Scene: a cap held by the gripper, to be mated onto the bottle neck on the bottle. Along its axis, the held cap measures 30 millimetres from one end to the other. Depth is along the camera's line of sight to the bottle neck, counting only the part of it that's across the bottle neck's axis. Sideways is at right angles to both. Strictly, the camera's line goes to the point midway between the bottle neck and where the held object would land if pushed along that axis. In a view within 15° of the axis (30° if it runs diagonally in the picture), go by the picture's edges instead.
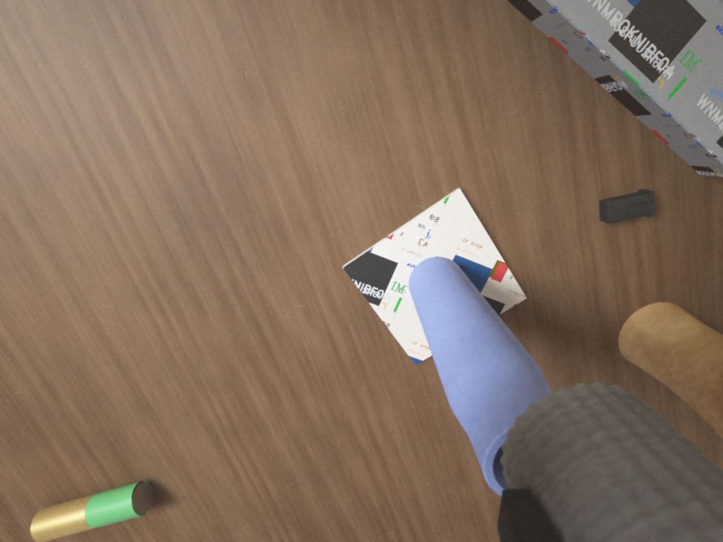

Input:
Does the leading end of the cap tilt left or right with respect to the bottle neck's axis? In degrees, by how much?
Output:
1.1° left
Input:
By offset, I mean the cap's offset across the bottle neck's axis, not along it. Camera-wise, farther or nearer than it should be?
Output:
Nearer
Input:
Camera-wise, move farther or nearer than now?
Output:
Farther
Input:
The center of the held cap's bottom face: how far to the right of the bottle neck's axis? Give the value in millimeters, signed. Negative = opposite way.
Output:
+9
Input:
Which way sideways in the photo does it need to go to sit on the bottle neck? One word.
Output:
left
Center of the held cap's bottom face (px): (578, 449)
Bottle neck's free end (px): (536, 463)
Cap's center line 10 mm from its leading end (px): (611, 493)
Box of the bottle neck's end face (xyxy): [485, 420, 587, 502]
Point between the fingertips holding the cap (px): (614, 503)
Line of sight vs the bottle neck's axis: 48.2°
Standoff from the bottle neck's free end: 9 mm
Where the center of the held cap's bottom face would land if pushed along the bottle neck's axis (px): (555, 417)
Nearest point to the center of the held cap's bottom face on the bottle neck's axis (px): (556, 499)
